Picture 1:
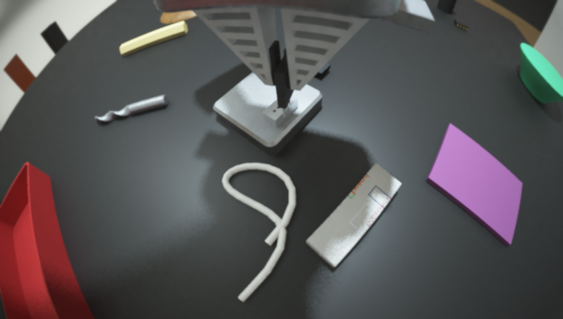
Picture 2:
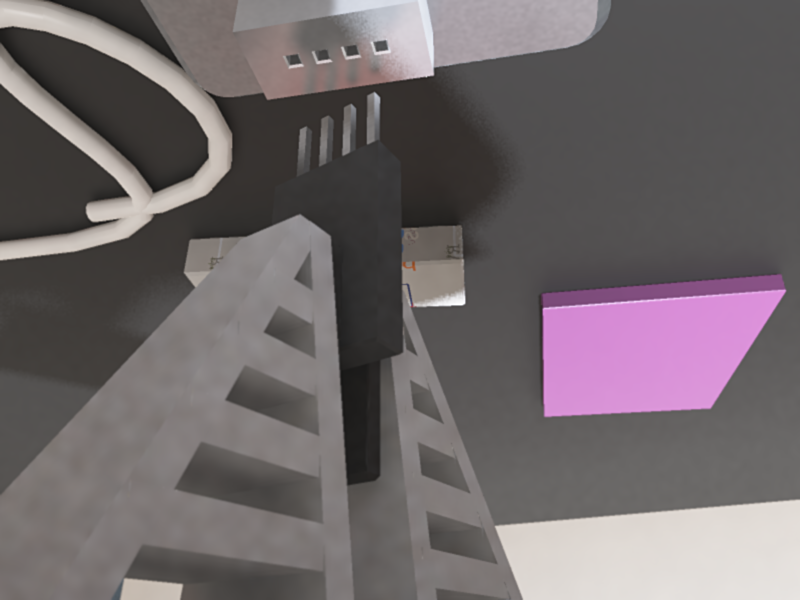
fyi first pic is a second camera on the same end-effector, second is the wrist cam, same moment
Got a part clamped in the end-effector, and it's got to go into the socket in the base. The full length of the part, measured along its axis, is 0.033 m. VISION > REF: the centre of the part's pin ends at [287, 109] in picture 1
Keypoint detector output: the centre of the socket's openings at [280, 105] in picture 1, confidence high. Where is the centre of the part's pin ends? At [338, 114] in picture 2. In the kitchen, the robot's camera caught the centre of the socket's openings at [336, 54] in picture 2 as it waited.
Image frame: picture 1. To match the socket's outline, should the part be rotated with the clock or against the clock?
with
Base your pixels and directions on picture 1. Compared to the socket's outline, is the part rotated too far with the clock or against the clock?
against
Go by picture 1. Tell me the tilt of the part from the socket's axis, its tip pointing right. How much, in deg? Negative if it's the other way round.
-1
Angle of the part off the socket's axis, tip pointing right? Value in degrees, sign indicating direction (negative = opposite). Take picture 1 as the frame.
-1
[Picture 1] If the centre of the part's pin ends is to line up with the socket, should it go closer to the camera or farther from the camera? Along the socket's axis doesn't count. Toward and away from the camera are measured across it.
farther
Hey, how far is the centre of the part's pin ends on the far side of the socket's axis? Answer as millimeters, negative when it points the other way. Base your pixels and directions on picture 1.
-6
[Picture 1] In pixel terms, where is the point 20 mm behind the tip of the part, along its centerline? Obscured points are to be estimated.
[285, 84]
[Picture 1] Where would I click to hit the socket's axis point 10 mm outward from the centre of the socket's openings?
[278, 94]
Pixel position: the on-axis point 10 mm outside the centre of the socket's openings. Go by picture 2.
[331, 120]
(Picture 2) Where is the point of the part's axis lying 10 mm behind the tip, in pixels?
[336, 178]
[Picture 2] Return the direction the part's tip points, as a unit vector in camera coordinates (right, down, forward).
[-0.01, -0.88, 0.47]
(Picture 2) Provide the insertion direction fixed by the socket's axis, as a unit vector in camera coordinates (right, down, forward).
[0.01, -0.88, 0.47]
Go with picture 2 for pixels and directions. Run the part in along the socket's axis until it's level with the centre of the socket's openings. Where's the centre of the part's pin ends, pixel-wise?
[339, 99]
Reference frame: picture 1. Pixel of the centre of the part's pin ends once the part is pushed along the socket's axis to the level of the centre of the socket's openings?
[287, 112]
